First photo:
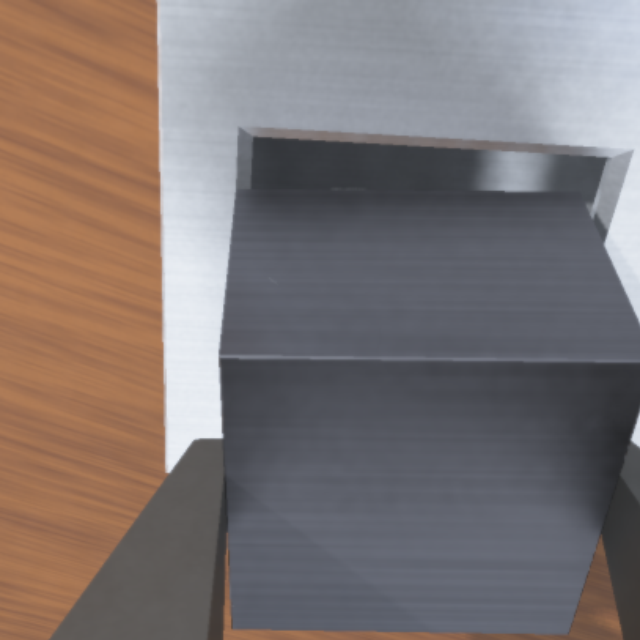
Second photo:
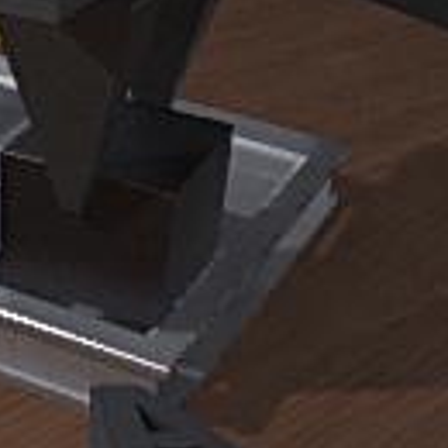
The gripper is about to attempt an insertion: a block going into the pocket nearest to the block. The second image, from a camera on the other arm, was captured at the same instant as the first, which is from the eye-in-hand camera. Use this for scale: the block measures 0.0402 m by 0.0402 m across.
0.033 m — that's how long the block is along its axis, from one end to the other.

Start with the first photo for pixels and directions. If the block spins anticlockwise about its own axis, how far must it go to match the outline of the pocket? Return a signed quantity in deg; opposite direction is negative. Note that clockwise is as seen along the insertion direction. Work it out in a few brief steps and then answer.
Across its leading end, its midline runs from (240, 330) to (547, 333)
Matched to the pocket, that would run from (240, 322) to (545, 341)
So it's rolled about 3° anticlockwise
Answer: -3
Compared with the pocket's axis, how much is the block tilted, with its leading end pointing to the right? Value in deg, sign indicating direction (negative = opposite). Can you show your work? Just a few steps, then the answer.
Leading end at (393, 332)
30 mm back along its center line: (413, 491)
If it were straight, that would be at (418, 490)
The difference has a component of 5.6 px to the left
At about 9.35 px/mm, that's 5.6 / 9.35 = 0.6 mm
Its tail end leans asin(0.6 / 30) = 1° that way, so its leading end points to the right
Answer: 1
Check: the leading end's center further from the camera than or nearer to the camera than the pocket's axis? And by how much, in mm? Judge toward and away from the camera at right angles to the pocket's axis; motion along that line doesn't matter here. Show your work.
The first photo: leading end at (393, 332), pocket at (407, 307)
The second photo: leading end at (111, 262), pocket at (103, 262)
Let g be the gap along the axis, d the offset away from the first photo's camera, and s the offset to the right in the first photo
s ≈ -2.4 mm
In the first photo it looks 2.7 mm out along the axis: 0.55 g + 0.83 d + 0.01 s = 2.7
In the second photo it looks 0.1 mm out along the axis: 0.86 g - 0.07 d + 0.51 s = 0.1
Solving: g = 1.7 mm, d = 2.1 mm
Answer: further, 2.1 mm
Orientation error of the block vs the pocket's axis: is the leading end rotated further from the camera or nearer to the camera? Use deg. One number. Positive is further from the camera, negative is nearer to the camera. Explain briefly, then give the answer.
Leading end at (393, 332)
30 mm back along its center line: (413, 491)
If it were straight, that would be at (418, 490)
The difference has a component of 0.6 px further from the camera
At about 6.69 px/mm, that's 0.6 / 6.69 = 0.1 mm
Its tail end leans asin(0.1 / 30) = 0° that way
Answer: 0
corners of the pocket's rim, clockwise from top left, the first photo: (252, 141), (615, 162), (530, 438), (239, 425)
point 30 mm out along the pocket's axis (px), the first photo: (436, 461)
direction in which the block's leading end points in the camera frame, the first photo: [0.02, -0.67, 0.75]
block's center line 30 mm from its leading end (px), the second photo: (120, 149)
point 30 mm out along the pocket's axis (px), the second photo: (111, 149)
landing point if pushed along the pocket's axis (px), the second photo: (110, 268)
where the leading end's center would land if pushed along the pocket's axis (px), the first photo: (392, 324)
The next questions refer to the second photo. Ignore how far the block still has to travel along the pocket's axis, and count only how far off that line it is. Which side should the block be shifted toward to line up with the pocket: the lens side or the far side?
the far side
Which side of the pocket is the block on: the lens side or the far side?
the lens side
